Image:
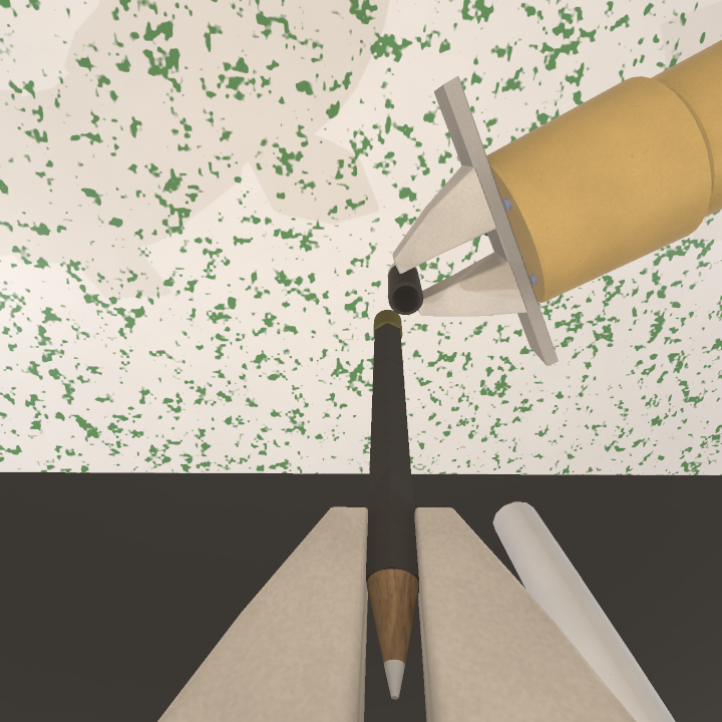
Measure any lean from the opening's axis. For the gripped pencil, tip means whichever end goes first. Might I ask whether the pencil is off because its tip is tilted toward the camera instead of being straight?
Yes
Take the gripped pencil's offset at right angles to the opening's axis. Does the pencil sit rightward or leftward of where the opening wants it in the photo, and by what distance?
Leftward, 8.0 mm
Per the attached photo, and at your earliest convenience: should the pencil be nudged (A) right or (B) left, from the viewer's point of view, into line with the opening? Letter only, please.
A
